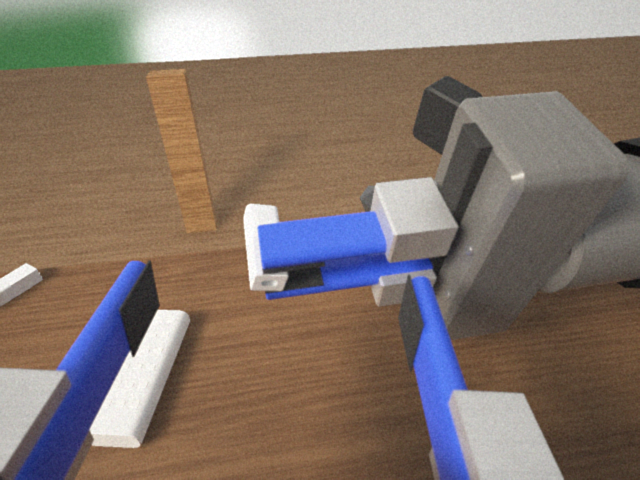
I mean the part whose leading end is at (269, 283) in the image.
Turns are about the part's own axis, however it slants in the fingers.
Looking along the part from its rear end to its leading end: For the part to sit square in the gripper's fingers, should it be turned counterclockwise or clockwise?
Clockwise
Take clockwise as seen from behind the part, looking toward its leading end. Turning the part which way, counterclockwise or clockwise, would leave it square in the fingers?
Clockwise
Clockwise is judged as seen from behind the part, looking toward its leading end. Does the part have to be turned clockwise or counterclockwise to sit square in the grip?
Clockwise
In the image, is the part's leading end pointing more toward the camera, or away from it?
Toward
